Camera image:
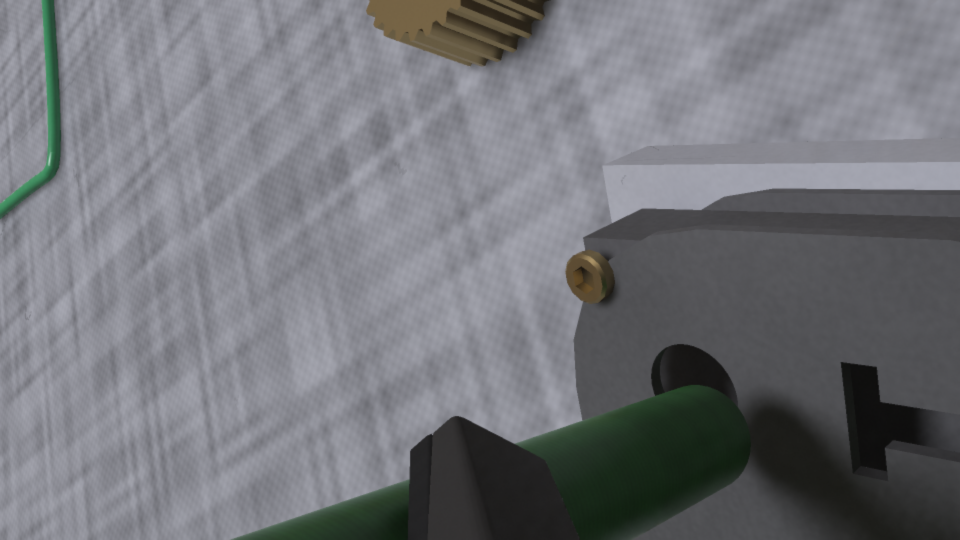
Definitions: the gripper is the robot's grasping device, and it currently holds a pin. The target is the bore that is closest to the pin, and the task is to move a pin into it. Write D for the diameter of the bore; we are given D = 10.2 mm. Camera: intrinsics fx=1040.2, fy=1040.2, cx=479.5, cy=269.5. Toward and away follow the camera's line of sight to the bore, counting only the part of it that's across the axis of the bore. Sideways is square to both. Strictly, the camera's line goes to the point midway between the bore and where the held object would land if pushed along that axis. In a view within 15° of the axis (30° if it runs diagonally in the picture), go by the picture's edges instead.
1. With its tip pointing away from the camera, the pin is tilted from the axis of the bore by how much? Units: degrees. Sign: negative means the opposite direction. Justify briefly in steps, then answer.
If it were straight, the pin would be seen about 45° from end-on
It's seen about 26° from end-on
Its tail end leans 45 - 26 = 19° closer to the camera, so its tip points farther from the camera
Answer: 19
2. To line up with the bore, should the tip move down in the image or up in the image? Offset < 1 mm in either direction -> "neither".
up
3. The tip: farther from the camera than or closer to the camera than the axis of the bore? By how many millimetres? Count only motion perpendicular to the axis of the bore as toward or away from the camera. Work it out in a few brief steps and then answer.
Tip at (703,436), bore at (693,391)
Gap along the axis ≈ 8.8 mm
Pushed straight in, it lands at (755,395)
Its miss has a component of 46.5 px closer to the camera
Scale that way ≈ 7.63 px/mm
Offset = 46.5 / 7.63 = 6.1 mm
Answer: closer, 6.1 mm
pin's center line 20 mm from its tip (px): (593,485)
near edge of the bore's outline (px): (723,367)
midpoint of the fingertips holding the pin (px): (407,509)
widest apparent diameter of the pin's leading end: 87 px
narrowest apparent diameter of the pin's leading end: 76 px
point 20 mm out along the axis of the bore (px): (564,483)
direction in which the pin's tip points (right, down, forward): [0.58, -0.05, 0.81]
